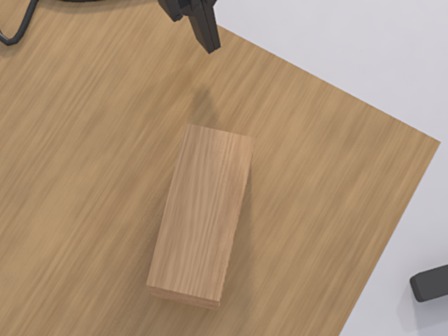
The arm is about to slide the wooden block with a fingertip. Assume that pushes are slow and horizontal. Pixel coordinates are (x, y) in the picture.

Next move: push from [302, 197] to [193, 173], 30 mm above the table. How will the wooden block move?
It slides, and turns counterclockwise by about 50° (seen from above).

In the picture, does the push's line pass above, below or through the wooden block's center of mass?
Above it

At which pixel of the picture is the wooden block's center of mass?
[202, 219]

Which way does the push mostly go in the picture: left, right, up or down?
left
